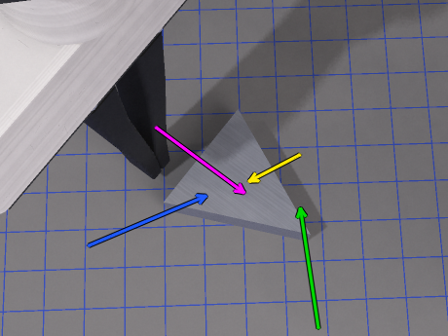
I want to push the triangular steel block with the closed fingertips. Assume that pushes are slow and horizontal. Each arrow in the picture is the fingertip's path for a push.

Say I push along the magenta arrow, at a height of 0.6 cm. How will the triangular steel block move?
It slides along with almost no turn.
